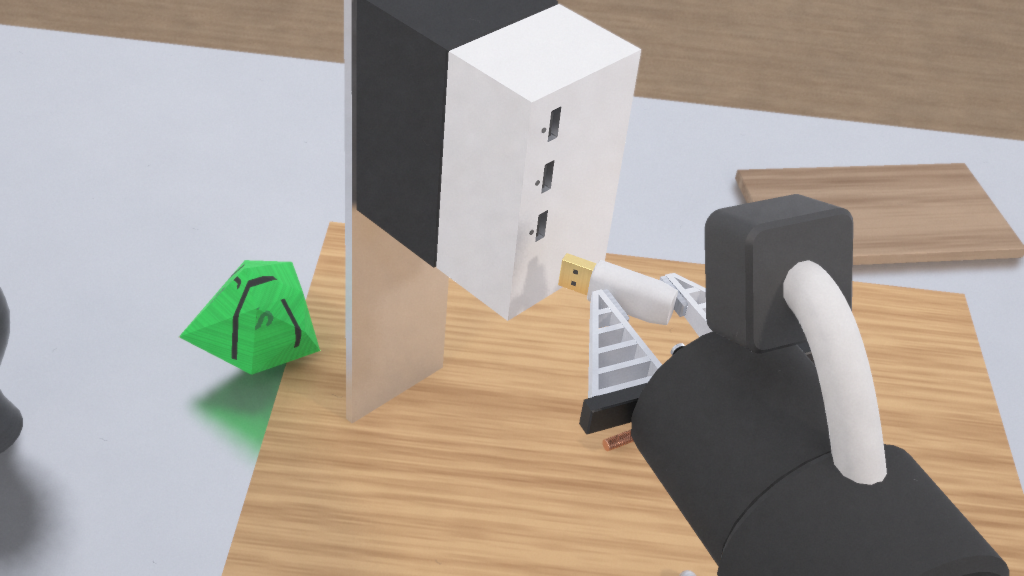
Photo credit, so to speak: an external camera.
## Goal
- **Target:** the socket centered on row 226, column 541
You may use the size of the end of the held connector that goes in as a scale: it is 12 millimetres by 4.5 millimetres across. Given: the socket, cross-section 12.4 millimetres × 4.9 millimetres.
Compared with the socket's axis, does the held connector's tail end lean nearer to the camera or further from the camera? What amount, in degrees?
16° further
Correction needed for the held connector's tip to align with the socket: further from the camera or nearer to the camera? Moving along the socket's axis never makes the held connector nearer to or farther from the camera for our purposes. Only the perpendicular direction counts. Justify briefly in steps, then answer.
Tip at (562, 269), socket at (541, 226)
Gap along the axis ≈ 11.9 mm
Pushed straight in, it lands at (538, 252)
Its miss has a component of 12.1 px further from the camera
Scale that way ≈ 1.39 px/mm
Offset = 12.1 / 1.39 = 8.7 mm
Answer: Nearer
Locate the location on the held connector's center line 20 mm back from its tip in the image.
(614, 287)
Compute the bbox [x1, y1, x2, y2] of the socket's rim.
[535, 209, 548, 242]
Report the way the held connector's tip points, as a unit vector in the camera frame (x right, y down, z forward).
[-0.91, -0.33, 0.25]
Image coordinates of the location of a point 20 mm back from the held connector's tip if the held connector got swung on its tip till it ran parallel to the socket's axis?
(603, 298)
